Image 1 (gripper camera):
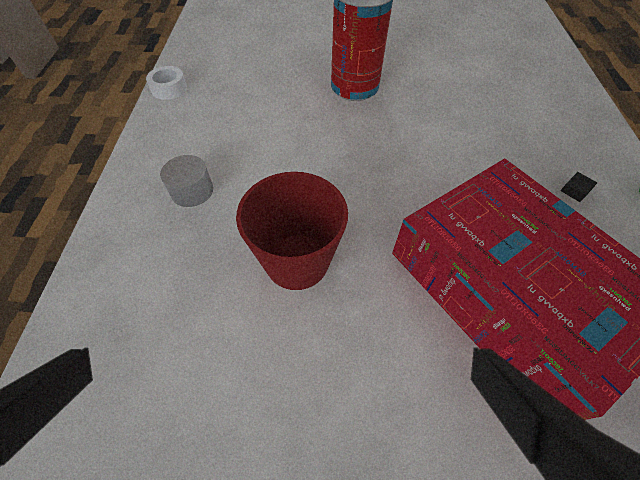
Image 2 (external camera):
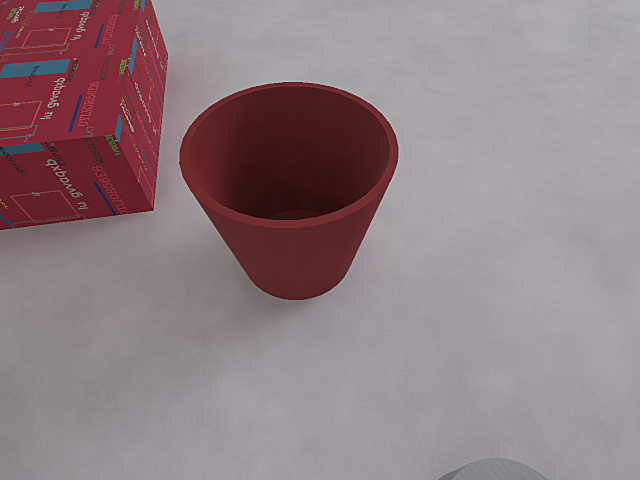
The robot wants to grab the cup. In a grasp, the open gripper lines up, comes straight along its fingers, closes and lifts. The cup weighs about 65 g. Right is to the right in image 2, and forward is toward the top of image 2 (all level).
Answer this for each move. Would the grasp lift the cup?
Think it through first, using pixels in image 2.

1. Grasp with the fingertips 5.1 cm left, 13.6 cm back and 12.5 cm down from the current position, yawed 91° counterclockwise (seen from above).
Open fingertips: (220, 250) and (335, 86)
Their height above the table: 7.0 cm
Way in: clear.
The fingers overlap it by 1.4 cm from their tips.
Width at the pads: 8.6 cm
Once gripped, the pads press on it about 15° from head-on.
Weight: about 65 g
Center of mass: (294, 210)
The pads can hold that.
Answer: Yes.
